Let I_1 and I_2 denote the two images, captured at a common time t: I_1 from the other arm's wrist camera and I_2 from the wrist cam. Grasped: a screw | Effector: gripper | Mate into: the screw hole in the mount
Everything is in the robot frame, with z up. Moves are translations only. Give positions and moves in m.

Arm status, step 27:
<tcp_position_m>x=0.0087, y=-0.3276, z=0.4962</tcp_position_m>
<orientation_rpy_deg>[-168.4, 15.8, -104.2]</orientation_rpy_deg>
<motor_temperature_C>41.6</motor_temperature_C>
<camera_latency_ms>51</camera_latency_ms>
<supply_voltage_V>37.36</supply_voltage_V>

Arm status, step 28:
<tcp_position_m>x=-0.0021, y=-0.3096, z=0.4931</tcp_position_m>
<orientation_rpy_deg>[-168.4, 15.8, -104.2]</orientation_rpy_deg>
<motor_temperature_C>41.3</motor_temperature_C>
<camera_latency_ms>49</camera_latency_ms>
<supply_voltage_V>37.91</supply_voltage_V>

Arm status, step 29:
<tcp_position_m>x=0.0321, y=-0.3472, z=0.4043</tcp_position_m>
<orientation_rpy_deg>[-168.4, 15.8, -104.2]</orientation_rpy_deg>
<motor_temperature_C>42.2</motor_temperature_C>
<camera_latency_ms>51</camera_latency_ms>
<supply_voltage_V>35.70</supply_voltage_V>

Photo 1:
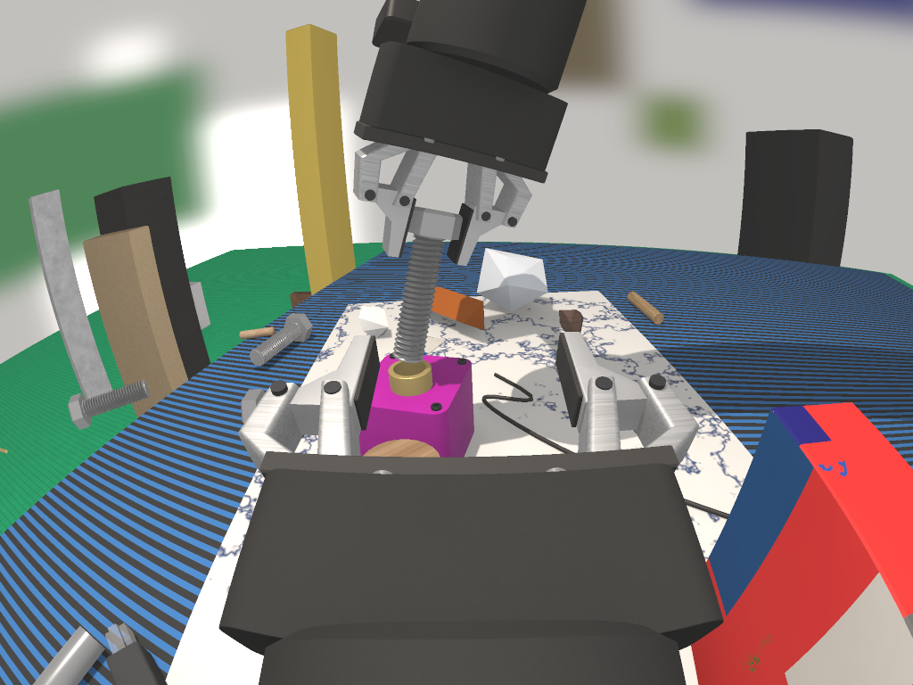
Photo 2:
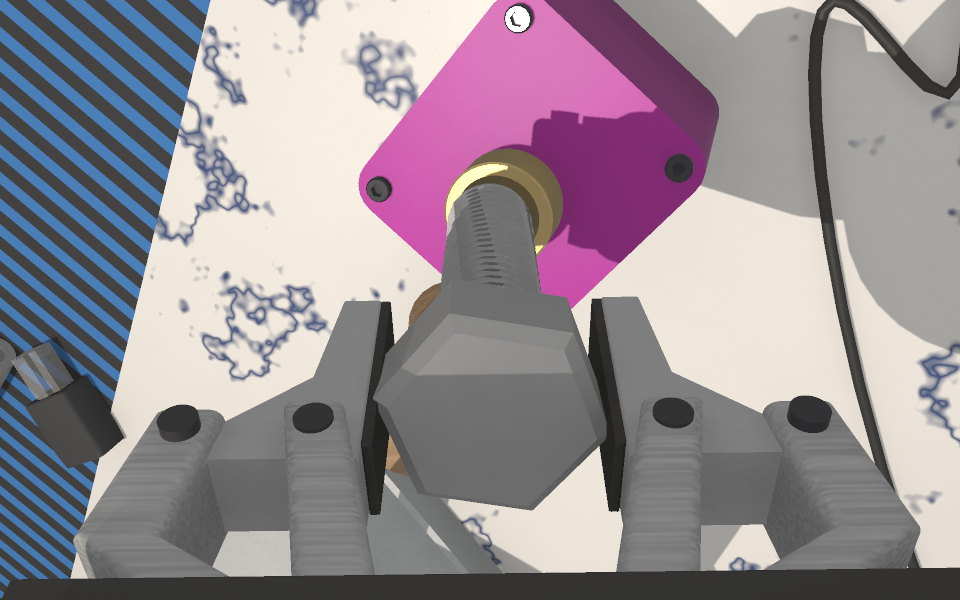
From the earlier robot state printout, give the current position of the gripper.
x=0.0321, y=-0.3472, z=0.4043
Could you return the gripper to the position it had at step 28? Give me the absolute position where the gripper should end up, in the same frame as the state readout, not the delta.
x=-0.0021, y=-0.3096, z=0.4931
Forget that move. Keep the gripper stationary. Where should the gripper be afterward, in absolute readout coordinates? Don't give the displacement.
x=0.0321, y=-0.3472, z=0.4043
